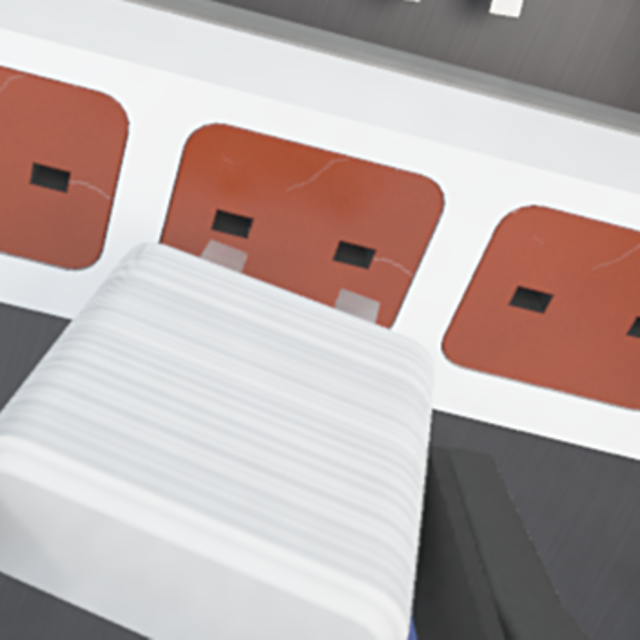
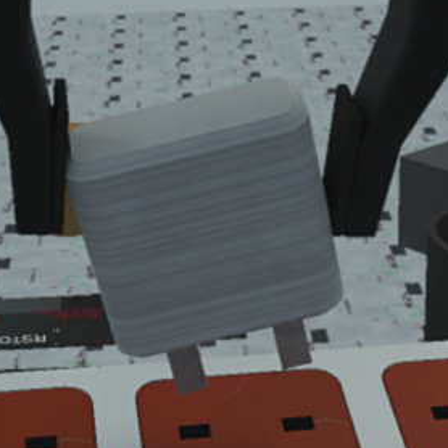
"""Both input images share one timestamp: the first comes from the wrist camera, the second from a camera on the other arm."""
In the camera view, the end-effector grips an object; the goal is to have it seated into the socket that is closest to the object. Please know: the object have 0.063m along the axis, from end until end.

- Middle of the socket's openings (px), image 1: (293, 239)
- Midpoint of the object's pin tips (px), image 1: (291, 279)
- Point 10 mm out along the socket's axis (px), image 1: (293, 271)
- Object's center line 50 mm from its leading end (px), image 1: (200, 501)
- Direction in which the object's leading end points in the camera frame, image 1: [0.28, -0.42, 0.86]
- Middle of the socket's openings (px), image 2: (246, 427)
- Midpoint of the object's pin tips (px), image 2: (244, 374)
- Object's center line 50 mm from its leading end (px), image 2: (194, 176)
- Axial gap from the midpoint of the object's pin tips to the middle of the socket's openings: 13.8 mm
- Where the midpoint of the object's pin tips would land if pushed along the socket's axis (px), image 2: (243, 425)
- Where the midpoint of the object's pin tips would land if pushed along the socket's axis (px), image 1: (291, 235)
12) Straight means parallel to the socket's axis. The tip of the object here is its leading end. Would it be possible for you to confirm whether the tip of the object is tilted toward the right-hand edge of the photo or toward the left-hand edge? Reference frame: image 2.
It is tilted toward the right-hand edge.
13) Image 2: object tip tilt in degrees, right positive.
12
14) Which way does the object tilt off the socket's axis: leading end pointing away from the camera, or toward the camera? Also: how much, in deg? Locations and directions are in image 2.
Away, 2 degrees
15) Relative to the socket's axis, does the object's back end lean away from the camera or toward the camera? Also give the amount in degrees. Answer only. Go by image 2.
Toward, 2 degrees
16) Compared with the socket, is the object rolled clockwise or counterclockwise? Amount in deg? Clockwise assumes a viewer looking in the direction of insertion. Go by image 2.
0 degrees
